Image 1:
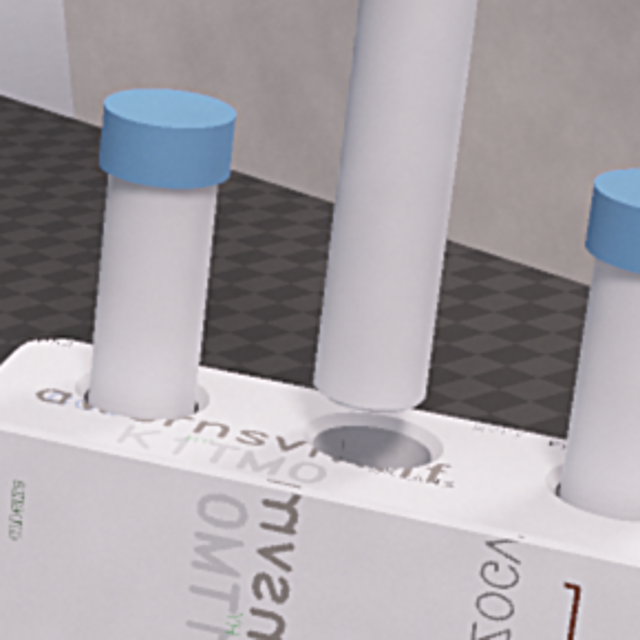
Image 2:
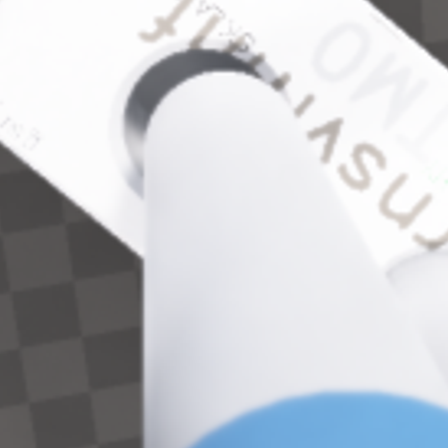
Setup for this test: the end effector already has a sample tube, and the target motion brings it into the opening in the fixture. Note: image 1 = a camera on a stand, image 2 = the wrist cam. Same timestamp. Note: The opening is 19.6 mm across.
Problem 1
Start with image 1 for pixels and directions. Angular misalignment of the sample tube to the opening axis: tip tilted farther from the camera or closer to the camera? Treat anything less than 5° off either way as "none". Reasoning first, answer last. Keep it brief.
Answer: If it were straight, the sample tube would be seen about 68° from end-on
It's seen about 68° from end-on
Its tail end leans 68 - 68 = 0°
Answer: none

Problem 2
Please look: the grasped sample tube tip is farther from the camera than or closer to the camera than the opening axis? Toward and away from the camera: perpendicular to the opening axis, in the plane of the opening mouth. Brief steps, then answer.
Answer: Image 1: tip at (368, 393), opening at (373, 440)
Image 2: tip at (222, 147), opening at (201, 129)
Let g be the gap along the axis, d the offset away from image 1's camera, and s the offset to the right in image 1
s ≈ -1.7 mm
In image 1 it looks 7.5 mm out along the axis: 0.92 g + 0.39 d = 7.5
In image 2 it looks 2.0 mm across the axis (right is positive): -0.67 d - 0.74 s = 2.0
Solving: g = 8.6 mm, d = -1.1 mm
Answer: Closer

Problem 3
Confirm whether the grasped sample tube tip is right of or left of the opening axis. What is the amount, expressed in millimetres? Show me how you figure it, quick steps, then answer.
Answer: Tip at (368, 393), opening at (373, 440)
Gap along the axis ≈ 8.6 mm
Pushed straight in, it lands at (362, 441)
Its miss has a component of 10.5 px left
Scale that way ≈ 6.16 px/mm
Offset = 10.5 / 6.16 = 1.7 mm
Answer: 1.7 mm left
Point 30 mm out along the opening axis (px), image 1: (394, 270)
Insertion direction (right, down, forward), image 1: [-0.06, 0.95, 0.31]
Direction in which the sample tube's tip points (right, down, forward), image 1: [-0.06, 0.95, 0.31]
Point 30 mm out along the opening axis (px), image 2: (217, 205)
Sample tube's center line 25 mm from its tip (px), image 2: (240, 216)
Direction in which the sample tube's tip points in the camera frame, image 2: [0.00, -0.11, 0.99]
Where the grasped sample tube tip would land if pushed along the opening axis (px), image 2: (218, 129)
